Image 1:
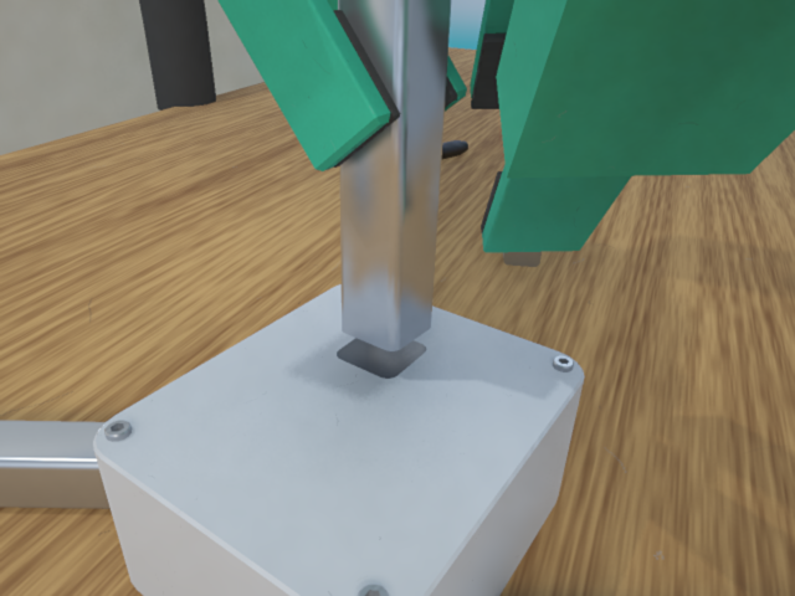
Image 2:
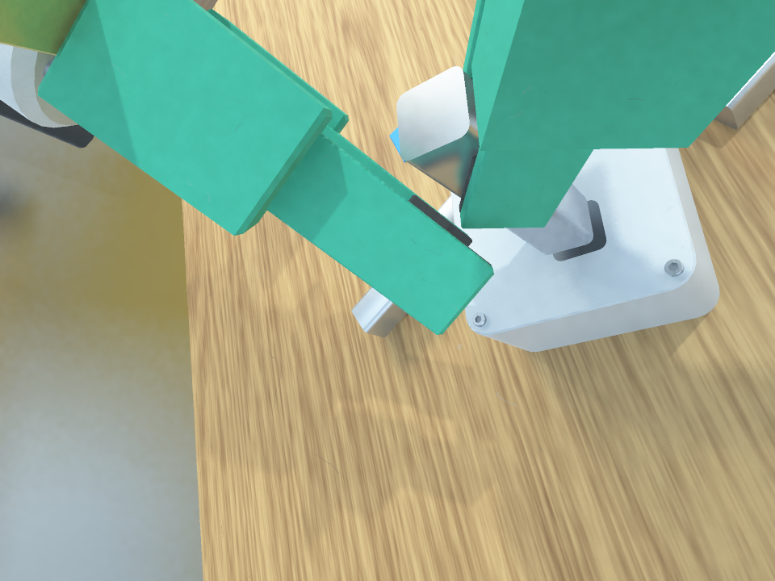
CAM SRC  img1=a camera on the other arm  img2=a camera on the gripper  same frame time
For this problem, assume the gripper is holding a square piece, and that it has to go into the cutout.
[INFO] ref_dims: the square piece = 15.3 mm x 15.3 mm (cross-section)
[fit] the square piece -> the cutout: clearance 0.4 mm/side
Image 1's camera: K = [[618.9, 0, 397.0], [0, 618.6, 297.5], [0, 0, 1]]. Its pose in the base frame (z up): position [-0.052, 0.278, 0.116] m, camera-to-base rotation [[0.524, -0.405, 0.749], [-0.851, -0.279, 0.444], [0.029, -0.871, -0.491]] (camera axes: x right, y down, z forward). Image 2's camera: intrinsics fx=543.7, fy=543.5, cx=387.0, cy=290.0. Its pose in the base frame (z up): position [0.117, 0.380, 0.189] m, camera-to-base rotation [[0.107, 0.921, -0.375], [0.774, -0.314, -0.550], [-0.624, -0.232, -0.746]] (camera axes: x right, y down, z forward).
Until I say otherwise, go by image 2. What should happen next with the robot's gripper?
Tilt the square piece's tail end 2 degrees up in the image, pivoting on its tip. Move the square piece 1.1 mm right. Then slide it straight in.
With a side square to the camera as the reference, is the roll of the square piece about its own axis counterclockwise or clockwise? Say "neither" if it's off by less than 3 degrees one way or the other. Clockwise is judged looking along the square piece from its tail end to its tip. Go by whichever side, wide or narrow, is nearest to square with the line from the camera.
clockwise
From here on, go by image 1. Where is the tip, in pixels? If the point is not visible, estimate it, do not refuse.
(386, 327)
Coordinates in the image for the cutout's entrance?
(381, 351)
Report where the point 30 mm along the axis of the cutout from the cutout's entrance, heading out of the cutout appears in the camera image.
(384, 227)
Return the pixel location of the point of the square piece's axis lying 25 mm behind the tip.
(389, 219)
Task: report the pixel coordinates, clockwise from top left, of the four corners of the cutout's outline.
(331, 355), (374, 324), (431, 347), (390, 381)
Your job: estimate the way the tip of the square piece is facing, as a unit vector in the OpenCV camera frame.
[-0.03, 0.89, 0.45]
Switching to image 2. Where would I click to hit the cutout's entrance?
(575, 230)
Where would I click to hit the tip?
(563, 225)
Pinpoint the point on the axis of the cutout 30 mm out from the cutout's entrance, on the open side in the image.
(532, 194)
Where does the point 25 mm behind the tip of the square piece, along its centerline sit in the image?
(528, 196)
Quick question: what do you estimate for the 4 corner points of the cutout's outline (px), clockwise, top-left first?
(545, 216), (597, 197), (608, 247), (554, 263)
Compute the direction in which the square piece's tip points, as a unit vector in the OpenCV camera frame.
[0.60, 0.20, 0.77]
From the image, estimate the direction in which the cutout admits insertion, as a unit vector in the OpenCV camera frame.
[0.62, 0.23, 0.75]
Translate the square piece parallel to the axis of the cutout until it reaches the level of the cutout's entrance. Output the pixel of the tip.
(572, 232)
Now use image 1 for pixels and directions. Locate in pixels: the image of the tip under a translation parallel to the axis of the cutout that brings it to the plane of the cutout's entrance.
(386, 352)
